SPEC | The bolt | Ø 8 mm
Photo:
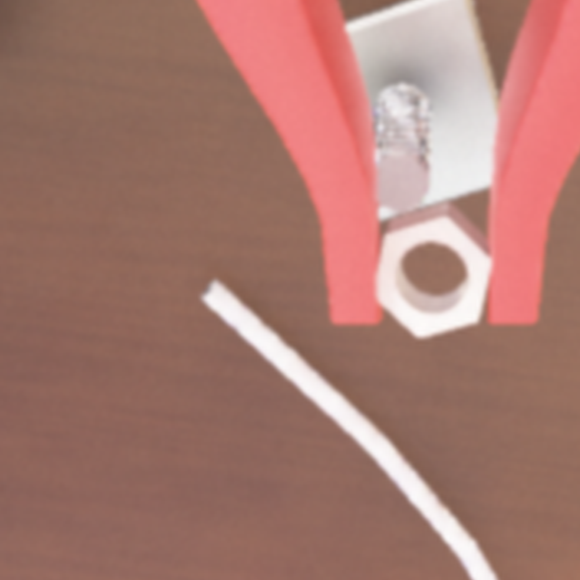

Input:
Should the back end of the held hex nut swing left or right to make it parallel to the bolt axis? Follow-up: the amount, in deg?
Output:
4° right

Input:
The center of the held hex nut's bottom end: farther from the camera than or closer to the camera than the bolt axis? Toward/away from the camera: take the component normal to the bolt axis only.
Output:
farther

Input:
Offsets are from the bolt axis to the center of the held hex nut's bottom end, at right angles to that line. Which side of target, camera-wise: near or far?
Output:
Far.

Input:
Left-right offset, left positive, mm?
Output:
-4.8 mm

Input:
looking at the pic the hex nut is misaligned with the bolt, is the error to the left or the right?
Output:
to the right

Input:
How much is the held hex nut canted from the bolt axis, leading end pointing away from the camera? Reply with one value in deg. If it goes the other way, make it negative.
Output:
8

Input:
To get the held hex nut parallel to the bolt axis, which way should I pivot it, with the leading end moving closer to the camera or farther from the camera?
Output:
closer

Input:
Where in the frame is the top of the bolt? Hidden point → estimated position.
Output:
(398, 183)

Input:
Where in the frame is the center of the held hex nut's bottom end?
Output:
(436, 260)

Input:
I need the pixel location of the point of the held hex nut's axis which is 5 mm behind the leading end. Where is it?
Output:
(433, 273)

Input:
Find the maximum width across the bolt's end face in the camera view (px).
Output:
62

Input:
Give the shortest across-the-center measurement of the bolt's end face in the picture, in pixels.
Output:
60

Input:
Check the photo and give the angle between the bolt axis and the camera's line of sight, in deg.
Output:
22

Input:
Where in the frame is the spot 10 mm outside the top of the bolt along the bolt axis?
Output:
(396, 216)

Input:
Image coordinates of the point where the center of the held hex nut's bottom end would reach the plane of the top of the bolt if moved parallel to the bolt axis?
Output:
(435, 233)

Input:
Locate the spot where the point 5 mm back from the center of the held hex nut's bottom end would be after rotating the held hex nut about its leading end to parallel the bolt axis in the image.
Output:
(436, 279)

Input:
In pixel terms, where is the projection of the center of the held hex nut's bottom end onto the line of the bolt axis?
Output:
(397, 209)
